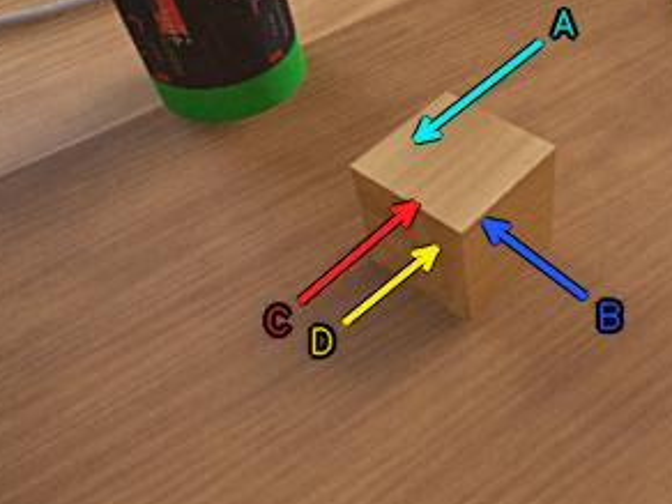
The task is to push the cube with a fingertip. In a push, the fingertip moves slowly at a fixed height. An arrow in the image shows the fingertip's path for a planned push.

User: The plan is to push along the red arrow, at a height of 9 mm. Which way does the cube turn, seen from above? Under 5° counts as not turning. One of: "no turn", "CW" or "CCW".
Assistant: CW
